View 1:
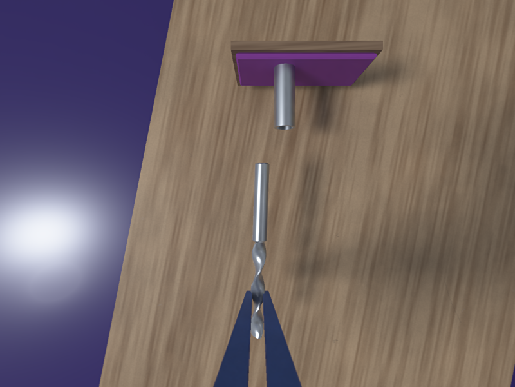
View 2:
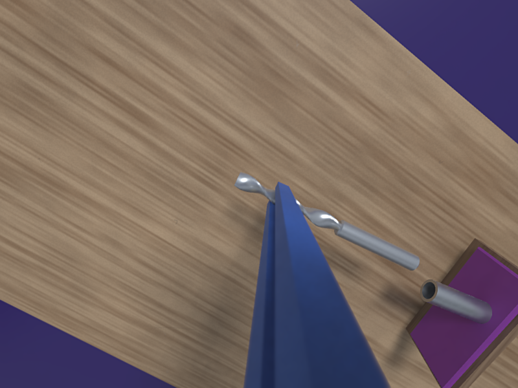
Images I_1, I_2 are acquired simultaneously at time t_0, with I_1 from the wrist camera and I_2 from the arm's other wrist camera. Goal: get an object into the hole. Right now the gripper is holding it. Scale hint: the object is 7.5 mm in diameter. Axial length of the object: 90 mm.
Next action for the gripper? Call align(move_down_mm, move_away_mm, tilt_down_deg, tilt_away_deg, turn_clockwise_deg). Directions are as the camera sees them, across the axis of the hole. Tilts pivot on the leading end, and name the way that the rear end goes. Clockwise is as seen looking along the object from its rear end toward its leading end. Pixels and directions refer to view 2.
align(9.2, 9.6, 3, -1, 0)

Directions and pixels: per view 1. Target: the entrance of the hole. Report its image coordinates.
[284, 127]

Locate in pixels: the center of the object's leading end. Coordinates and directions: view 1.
[262, 162]

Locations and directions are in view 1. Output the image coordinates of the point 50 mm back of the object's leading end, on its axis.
[258, 259]

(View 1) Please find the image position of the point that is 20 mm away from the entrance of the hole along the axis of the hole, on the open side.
[284, 165]

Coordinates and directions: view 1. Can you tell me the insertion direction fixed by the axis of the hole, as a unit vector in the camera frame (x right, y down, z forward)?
[0.00, -1.00, 0.00]

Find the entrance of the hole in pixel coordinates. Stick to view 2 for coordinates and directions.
[428, 290]

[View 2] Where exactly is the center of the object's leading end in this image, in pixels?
[414, 263]

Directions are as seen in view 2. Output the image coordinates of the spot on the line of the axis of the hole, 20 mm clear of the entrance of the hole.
[393, 276]

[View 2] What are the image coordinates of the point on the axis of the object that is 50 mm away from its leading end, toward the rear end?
[318, 217]

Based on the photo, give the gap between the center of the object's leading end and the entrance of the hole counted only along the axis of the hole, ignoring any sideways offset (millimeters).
19 mm

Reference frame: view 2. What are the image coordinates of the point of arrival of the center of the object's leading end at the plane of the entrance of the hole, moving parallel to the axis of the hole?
[449, 278]

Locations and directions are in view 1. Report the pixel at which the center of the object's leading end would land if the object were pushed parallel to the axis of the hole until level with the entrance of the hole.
[262, 125]
